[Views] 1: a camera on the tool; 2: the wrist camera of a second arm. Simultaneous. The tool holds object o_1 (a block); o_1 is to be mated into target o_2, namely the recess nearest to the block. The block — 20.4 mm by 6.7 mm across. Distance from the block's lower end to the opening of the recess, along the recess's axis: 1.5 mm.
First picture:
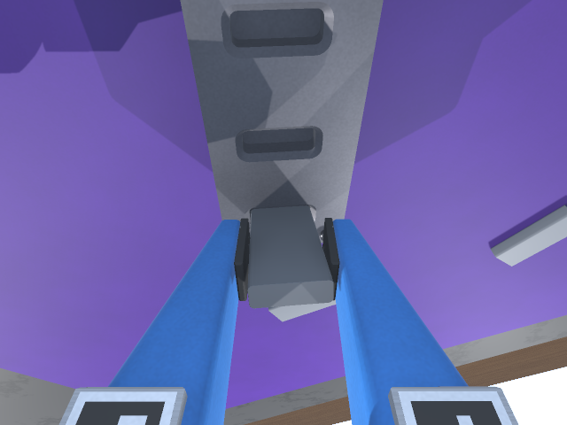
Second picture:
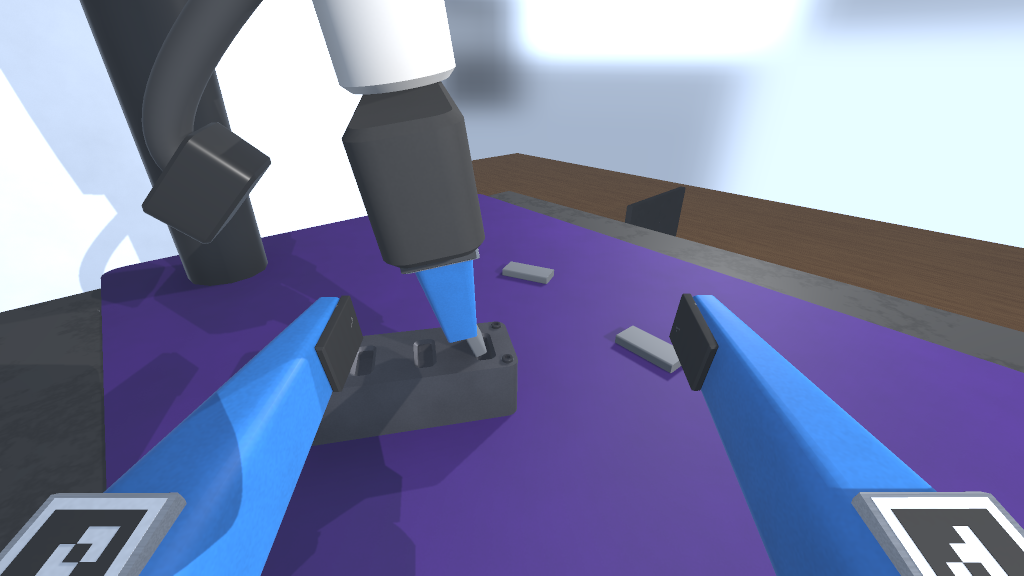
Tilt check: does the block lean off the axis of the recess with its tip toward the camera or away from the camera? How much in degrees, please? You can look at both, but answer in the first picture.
away, 21 degrees
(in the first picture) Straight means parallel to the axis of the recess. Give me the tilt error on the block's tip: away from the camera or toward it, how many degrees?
Away from the camera, 21°
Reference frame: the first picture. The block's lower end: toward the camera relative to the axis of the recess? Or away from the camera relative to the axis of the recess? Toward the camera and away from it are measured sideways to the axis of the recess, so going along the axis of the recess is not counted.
toward
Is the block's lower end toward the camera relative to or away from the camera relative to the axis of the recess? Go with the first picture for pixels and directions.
toward
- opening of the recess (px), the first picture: x=280, y=217
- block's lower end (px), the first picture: x=280, y=216
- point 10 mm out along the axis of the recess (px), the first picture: x=282, y=239
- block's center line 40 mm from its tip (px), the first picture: x=290, y=286
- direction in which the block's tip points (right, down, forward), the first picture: [-0.06, -0.42, 0.90]
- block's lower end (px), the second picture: x=478, y=344
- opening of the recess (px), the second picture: x=482, y=345
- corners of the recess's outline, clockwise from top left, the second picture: x=472, y=335, x=486, y=334, x=493, y=356, x=478, y=358
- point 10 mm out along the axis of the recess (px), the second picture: x=482, y=330
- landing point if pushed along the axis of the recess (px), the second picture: x=478, y=346
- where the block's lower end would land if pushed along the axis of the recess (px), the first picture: x=280, y=212
